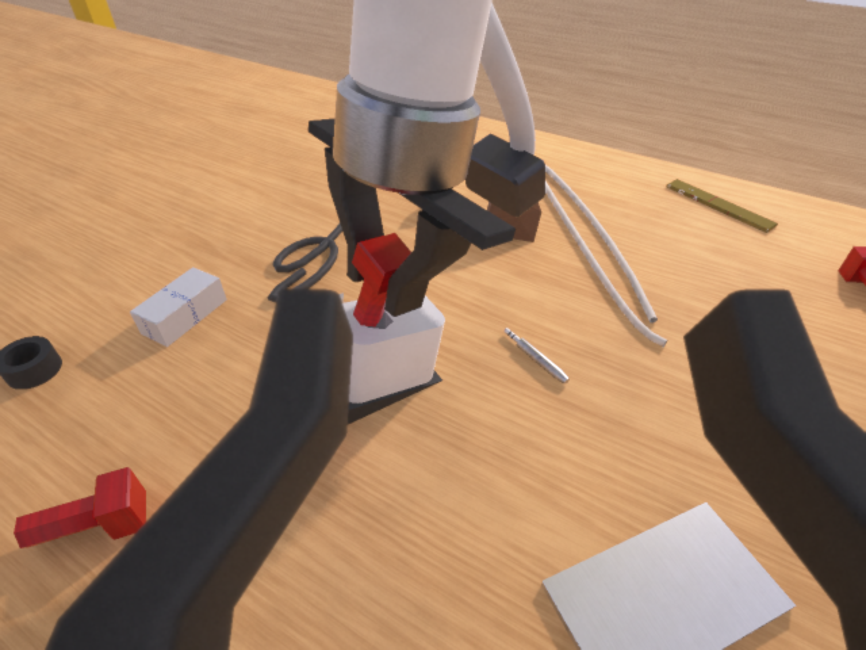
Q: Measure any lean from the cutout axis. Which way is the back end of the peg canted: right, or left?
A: It's canted right.
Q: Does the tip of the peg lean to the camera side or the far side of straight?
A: It leans to the far side, by 12.5°.
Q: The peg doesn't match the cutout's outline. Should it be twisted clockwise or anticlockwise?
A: clockwise
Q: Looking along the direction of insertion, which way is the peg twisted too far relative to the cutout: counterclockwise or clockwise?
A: counterclockwise
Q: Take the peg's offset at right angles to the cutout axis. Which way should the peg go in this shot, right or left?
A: It should go right.
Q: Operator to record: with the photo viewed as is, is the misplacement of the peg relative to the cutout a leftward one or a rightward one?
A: Leftward
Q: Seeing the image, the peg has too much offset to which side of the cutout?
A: The left
